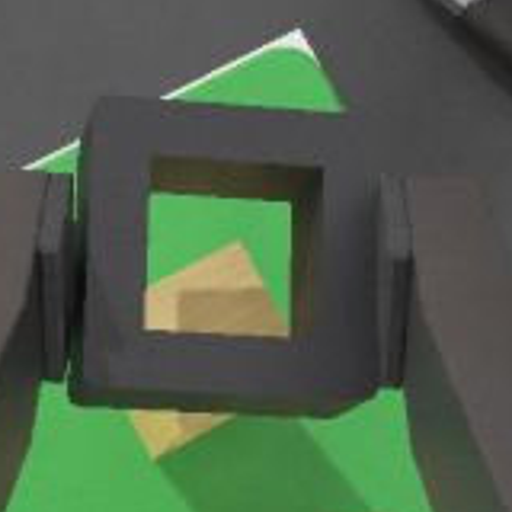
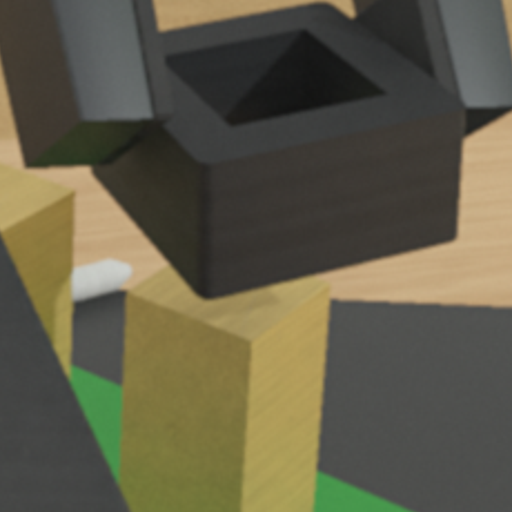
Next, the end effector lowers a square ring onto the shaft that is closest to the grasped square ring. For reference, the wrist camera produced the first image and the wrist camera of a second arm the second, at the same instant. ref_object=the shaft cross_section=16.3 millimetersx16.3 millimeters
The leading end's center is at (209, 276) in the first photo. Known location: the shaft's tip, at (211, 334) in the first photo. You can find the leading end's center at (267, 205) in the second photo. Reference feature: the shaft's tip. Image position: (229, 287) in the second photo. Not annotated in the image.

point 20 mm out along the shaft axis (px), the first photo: (232, 307)
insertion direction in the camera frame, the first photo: [-0.12, 0.19, 0.97]
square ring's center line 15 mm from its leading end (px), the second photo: (269, 78)
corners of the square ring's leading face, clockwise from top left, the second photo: (86, 171), (323, 120), (463, 241), (201, 305)
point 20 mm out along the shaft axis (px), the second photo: (239, 122)
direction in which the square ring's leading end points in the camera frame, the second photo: [0.03, 0.92, 0.38]
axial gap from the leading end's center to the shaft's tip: 12.0 mm
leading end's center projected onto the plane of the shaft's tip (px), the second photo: (261, 304)
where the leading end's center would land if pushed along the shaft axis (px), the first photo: (198, 294)
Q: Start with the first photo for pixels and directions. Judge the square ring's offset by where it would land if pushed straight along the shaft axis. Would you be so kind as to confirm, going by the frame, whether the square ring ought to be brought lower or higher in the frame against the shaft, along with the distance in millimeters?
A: Lower, 4.6 mm
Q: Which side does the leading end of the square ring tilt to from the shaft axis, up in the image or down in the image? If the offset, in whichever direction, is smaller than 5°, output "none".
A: none
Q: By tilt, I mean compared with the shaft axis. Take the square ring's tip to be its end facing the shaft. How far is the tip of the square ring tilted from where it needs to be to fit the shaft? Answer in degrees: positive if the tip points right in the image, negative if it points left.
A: -3.7°
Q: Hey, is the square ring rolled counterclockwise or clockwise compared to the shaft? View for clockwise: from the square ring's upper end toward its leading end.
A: clockwise
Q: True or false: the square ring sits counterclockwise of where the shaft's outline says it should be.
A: False.
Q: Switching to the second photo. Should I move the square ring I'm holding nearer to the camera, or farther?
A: I should move it farther.
